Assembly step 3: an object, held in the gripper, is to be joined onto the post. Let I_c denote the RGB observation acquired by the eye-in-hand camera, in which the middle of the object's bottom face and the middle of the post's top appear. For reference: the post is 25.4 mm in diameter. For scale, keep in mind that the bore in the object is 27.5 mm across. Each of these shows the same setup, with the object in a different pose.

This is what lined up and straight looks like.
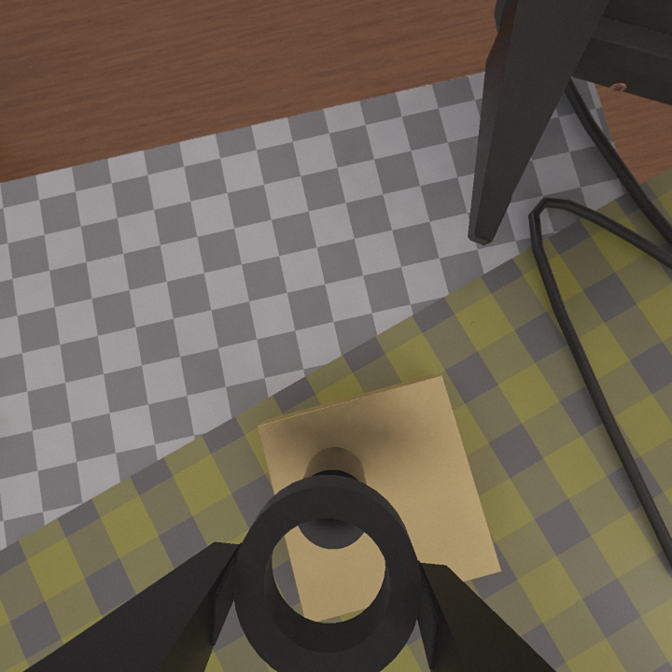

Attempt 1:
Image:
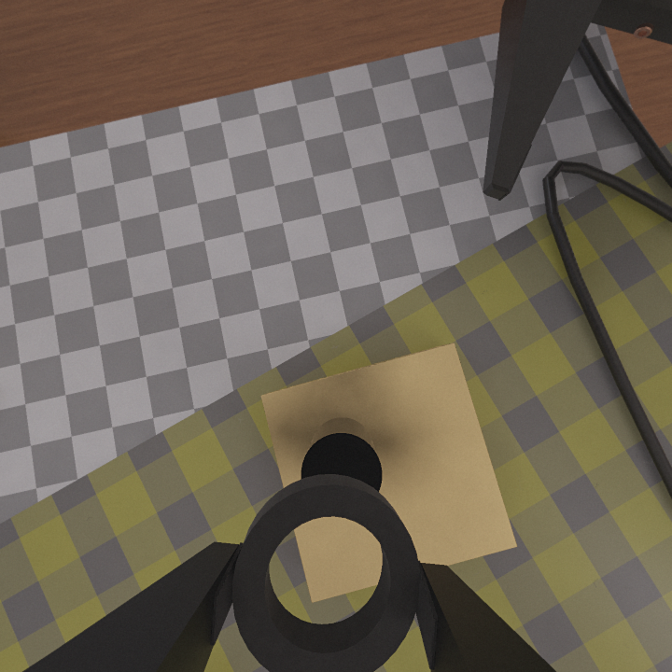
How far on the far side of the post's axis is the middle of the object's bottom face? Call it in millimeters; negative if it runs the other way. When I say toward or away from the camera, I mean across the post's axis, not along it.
13.8
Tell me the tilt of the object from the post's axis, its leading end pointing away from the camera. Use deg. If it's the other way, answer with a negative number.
1.7
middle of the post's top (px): (341, 474)

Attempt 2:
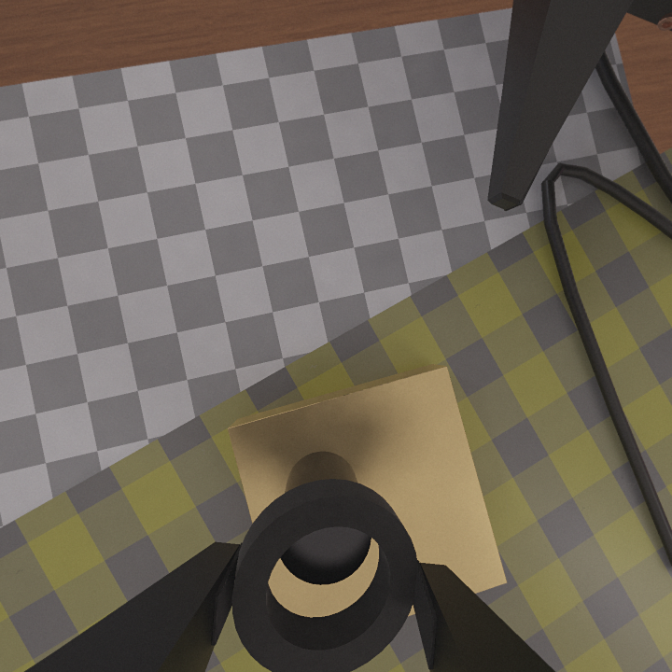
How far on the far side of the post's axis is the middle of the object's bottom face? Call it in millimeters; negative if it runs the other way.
1.9
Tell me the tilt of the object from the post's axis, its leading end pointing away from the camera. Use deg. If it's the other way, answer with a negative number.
-5.0
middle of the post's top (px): (324, 535)
